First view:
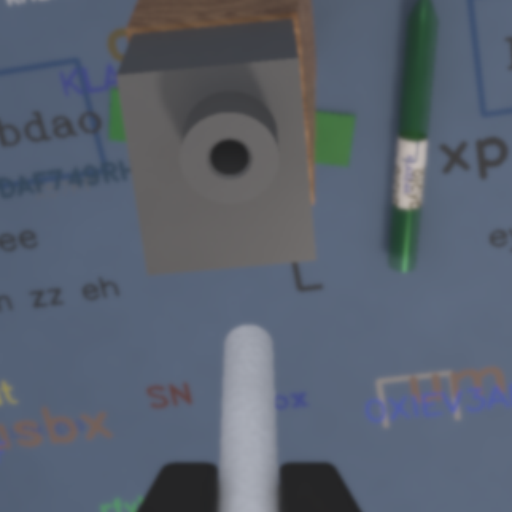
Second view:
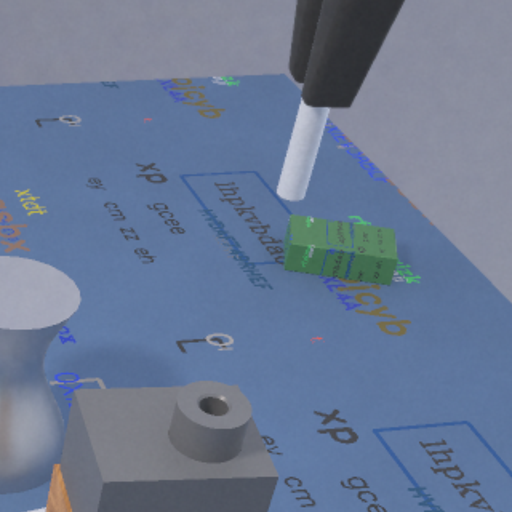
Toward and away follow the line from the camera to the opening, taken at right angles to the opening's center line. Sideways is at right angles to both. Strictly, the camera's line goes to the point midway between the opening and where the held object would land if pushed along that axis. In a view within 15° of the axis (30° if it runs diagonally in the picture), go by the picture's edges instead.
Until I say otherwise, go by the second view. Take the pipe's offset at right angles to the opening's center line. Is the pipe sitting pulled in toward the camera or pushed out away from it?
Pulled in toward the camera, 2.4 mm.
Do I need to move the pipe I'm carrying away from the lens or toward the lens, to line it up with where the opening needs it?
I need to move it away from the lens.
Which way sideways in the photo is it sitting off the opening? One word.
right
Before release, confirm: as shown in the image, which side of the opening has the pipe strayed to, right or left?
Right
